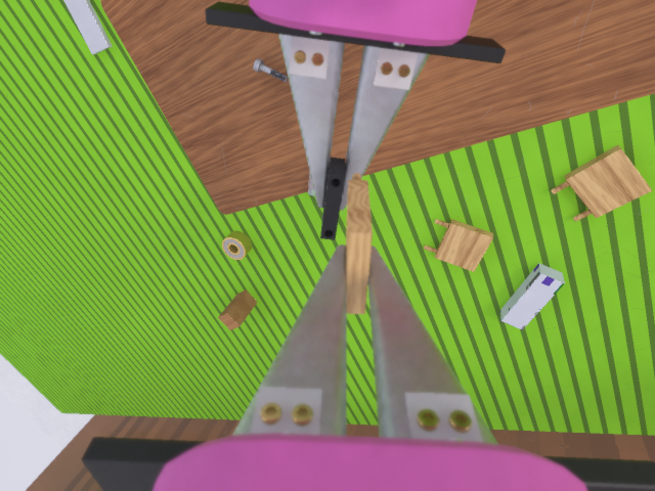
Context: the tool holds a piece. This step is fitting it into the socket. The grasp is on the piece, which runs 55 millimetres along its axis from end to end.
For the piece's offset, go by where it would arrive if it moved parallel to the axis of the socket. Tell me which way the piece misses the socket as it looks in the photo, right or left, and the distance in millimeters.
Right, 12.4 millimeters
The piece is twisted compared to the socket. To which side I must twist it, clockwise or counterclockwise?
Clockwise
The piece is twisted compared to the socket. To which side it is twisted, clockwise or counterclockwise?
Counterclockwise
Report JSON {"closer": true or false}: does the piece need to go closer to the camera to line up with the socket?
{"closer": false}
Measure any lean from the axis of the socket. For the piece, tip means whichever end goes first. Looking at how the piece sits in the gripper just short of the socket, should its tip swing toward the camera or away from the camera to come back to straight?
Its tip should swing 3.2° away from the camera.
